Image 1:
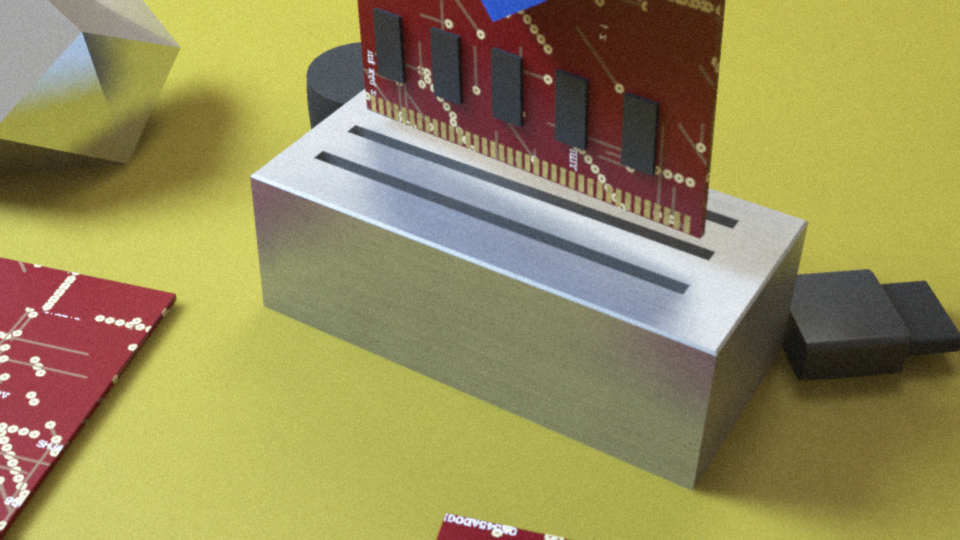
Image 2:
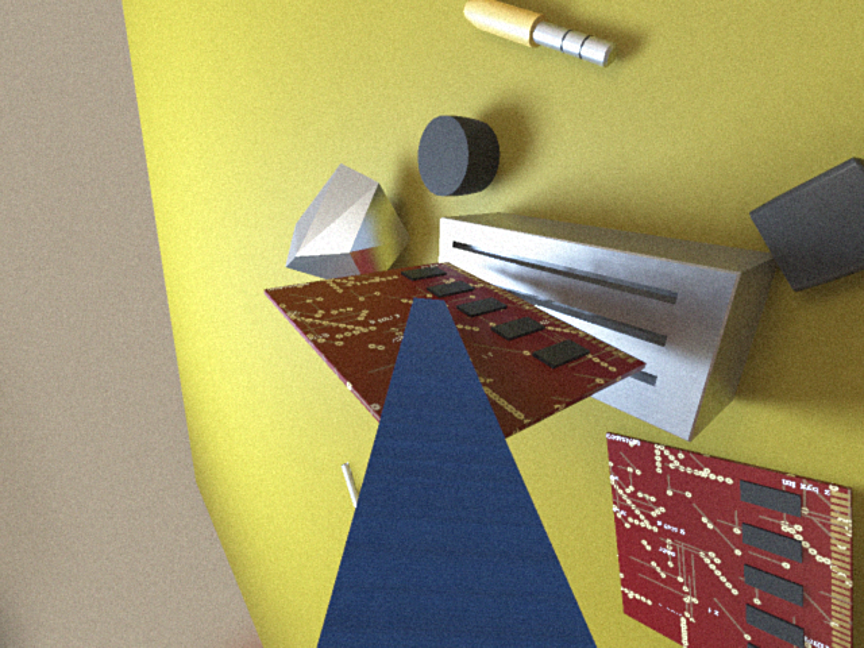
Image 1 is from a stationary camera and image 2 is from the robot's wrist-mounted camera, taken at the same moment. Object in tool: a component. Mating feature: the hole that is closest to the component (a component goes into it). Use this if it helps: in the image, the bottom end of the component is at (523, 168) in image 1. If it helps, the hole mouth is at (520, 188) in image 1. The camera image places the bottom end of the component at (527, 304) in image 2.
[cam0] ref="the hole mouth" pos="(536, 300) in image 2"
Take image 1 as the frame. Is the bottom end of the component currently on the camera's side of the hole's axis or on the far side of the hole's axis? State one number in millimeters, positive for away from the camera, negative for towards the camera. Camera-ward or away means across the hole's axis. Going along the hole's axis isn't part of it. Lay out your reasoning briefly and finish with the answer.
Image 1: leading end at (523, 168), hole at (520, 188)
Image 2: leading end at (527, 304), hole at (536, 300)
Let g be the gap along the axis, d the offset away from image 1's camera, and s the offset to the right in image 1
s ≈ 0.2 mm
In image 1 it looks 3.8 mm out along the axis: 0.82 g + 0.57 d = 3.8
In image 2 it looks 0.2 mm across the axis (down is positive): -1.0 d + 0.02 s = 0.2
Solving: g = 4.8 mm, d = -0.2 mm
Final answer: -0.2
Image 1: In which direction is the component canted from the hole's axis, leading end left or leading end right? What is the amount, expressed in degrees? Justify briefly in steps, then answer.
Leading end at (523, 168)
30 mm back along its center line: (521, 22)
If it were straight, that would be at (530, 24)
The difference has a component of 8.6 px left
At about 5.77 px/mm, that's 8.6 / 5.77 = 1.5 mm
Its back end leans asin(1.5 / 30) = 3° that way, so its leading end points right
Final answer: right, 3 degrees
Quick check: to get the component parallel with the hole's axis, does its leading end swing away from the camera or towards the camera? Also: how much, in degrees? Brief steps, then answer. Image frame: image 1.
Leading end at (523, 168)
30 mm back along its center line: (521, 22)
If it were straight, that would be at (530, 24)
The difference has a component of 2.1 px away from the camera
At about 2.75 px/mm, that's 2.1 / 2.75 = 0.8 mm
Its back end leans asin(0.8 / 30) = 2° that way, so its leading end points towards the camera
Final answer: away, 2 degrees
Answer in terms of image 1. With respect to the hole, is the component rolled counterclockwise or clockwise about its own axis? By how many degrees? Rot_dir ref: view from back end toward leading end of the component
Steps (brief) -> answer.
Across its leading end, its midline runs from (375, 111) to (693, 234)
Matched to the hole, that would run from (361, 120) to (705, 221)
So it's rolled about 7° clockwise
Final answer: clockwise, 7 degrees
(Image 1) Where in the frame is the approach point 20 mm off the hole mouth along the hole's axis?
(525, 97)
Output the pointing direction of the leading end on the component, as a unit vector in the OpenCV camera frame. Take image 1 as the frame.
[0.03, 0.80, 0.60]
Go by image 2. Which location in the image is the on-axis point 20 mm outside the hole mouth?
(492, 313)
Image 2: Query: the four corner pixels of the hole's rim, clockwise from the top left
(451, 269), (666, 335), (663, 347), (450, 277)
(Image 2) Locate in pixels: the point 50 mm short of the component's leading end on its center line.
(386, 340)
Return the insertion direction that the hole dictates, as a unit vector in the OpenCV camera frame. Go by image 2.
[0.76, -0.22, 0.61]
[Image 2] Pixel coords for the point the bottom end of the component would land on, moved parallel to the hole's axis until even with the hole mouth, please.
(537, 301)
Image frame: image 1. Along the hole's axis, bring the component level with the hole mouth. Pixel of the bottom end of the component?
(522, 189)
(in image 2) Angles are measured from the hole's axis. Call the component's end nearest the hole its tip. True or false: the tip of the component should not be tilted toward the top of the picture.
False
